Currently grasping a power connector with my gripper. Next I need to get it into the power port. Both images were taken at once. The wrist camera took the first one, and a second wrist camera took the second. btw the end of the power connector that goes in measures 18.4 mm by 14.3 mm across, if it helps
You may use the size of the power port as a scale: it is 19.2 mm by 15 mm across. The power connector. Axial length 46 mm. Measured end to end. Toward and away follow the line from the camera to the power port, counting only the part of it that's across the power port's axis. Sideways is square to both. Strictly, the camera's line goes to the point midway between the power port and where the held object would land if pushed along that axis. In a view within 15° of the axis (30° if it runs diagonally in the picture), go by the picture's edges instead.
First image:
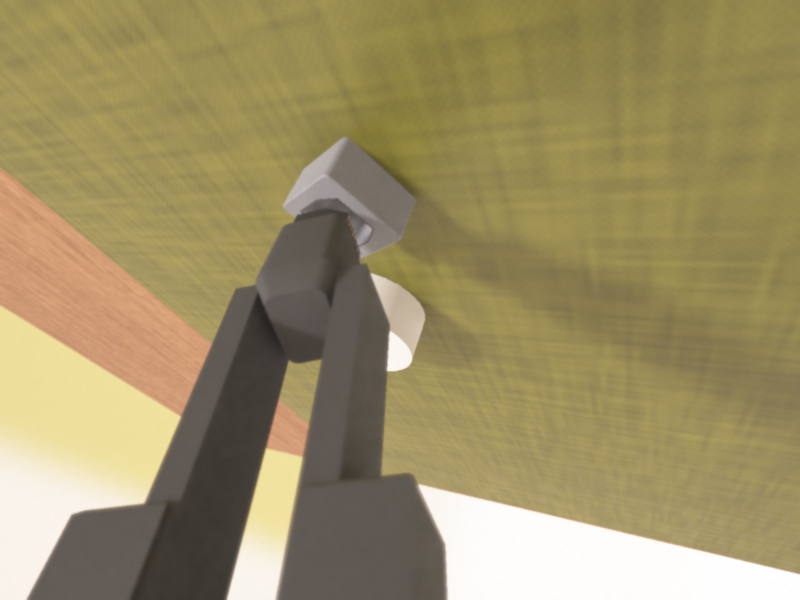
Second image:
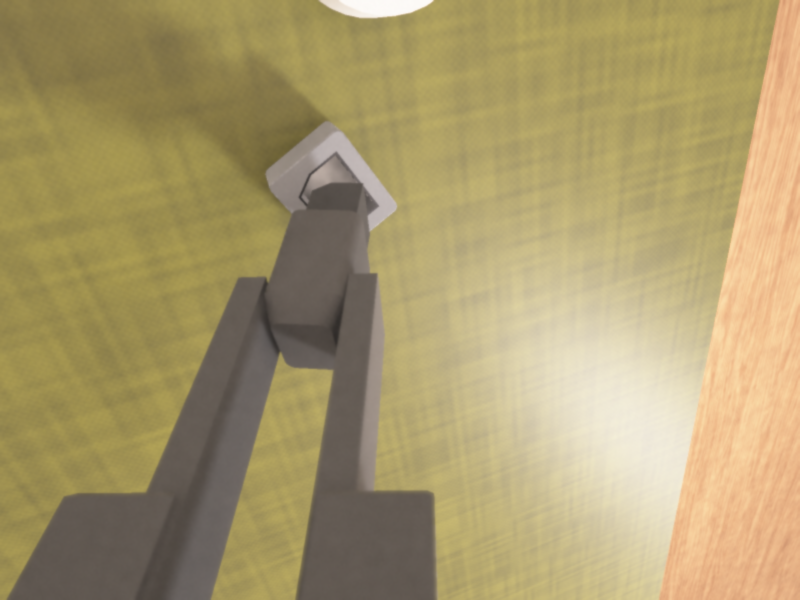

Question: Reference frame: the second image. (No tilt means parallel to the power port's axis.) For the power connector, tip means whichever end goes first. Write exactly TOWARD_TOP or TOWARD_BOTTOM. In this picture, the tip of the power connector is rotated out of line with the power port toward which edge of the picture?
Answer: TOWARD_TOP

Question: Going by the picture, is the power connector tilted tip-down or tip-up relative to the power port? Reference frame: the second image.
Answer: tip-up

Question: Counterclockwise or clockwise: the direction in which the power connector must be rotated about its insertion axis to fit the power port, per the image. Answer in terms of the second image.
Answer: counterclockwise

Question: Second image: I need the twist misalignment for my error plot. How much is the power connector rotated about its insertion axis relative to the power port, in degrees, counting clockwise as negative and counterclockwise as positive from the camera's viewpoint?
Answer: -30°

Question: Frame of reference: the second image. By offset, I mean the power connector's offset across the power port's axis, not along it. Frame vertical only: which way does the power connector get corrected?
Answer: Toward the top

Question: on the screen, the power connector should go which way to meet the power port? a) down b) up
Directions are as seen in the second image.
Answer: b

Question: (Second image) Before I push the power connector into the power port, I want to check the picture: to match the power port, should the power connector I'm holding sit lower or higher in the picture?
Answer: higher

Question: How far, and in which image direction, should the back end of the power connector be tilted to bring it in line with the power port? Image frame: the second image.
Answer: 21° to the right

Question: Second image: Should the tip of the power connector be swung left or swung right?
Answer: It should be swung left.
